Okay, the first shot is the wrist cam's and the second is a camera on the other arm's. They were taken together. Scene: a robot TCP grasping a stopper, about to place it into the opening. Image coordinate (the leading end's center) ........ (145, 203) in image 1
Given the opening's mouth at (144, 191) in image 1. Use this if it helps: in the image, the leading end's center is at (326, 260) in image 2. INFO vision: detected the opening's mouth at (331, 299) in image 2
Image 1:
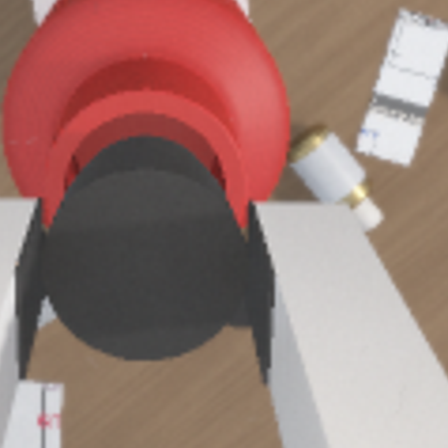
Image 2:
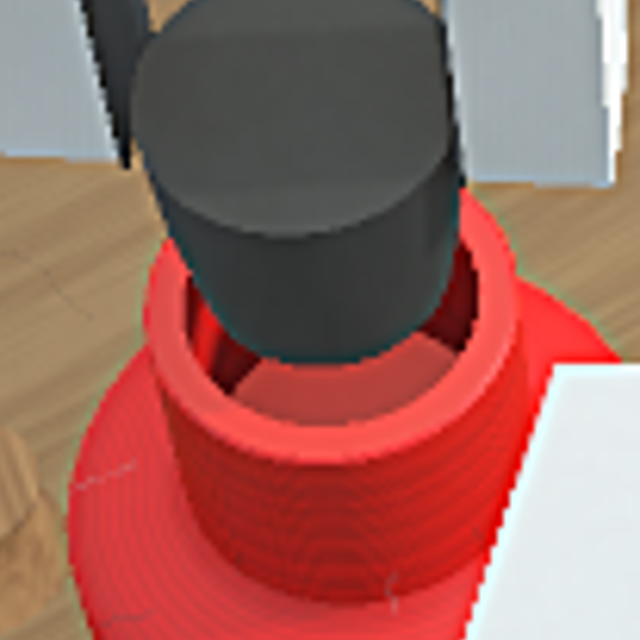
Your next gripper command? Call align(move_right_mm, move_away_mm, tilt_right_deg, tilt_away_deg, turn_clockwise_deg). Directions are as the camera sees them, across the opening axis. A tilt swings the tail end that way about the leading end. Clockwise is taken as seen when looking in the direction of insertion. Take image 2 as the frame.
align(-0.1, -0.1, 0, 0, 0)
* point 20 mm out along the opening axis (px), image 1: (144, 243)
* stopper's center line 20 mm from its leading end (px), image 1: (144, 259)
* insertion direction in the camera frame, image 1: [0.01, -0.34, 0.94]
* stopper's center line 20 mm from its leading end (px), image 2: (300, 117)
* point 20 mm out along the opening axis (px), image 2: (306, 160)
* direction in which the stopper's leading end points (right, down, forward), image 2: [-0.04, 0.54, 0.84]
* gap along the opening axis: 6 mm
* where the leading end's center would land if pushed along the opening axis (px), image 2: (333, 298)
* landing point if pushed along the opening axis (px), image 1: (145, 190)
